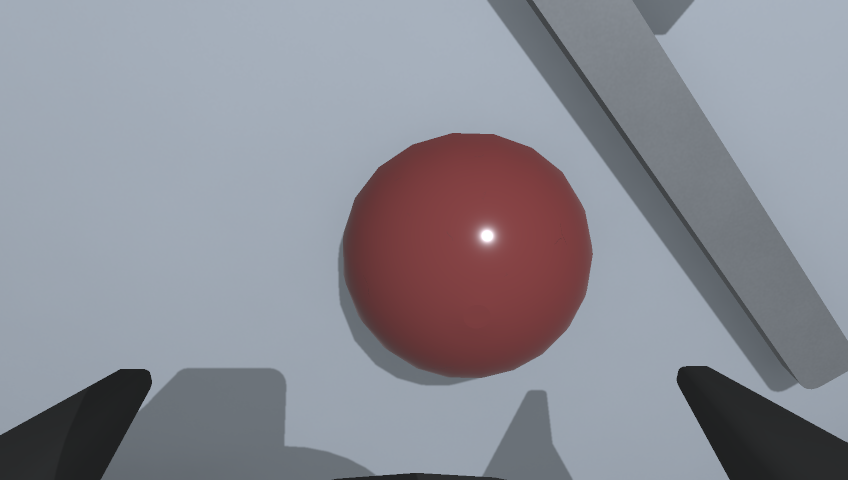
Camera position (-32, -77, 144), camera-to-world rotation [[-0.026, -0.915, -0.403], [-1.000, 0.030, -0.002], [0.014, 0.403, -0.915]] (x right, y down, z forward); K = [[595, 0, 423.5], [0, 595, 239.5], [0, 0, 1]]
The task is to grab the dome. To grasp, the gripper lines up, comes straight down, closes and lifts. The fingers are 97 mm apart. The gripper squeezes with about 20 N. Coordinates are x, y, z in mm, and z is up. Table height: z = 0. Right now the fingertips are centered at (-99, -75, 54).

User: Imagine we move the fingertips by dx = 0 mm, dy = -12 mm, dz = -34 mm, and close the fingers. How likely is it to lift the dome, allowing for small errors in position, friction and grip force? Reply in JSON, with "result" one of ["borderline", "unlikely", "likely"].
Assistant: {"result": "borderline"}

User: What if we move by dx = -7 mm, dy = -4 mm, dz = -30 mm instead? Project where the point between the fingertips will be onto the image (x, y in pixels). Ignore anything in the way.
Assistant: (435, 320)
